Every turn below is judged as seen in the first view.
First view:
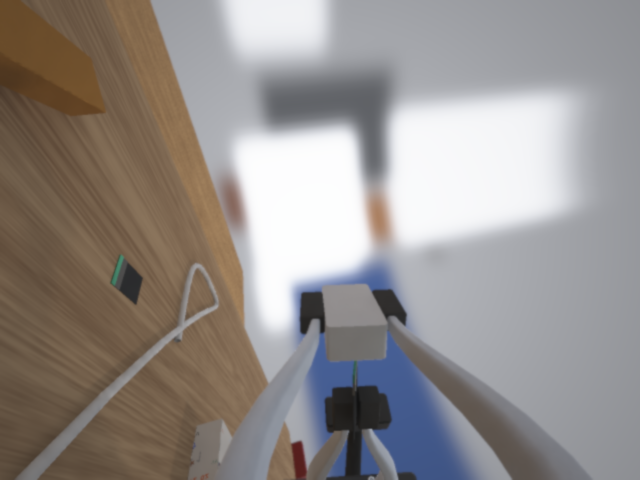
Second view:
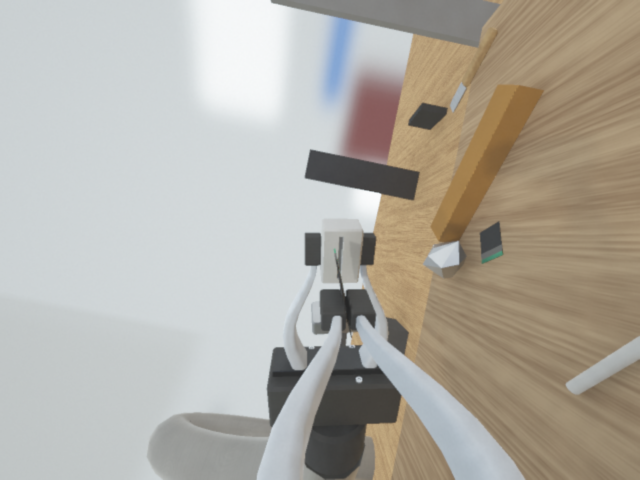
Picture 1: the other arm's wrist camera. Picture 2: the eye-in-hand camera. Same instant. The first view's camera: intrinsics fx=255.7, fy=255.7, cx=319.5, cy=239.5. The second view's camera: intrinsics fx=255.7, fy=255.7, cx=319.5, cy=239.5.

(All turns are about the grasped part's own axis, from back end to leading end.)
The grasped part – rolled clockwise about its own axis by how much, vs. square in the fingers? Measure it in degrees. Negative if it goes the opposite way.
+13
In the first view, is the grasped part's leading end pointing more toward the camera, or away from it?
Toward
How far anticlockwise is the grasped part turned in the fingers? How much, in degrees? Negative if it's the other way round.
-13
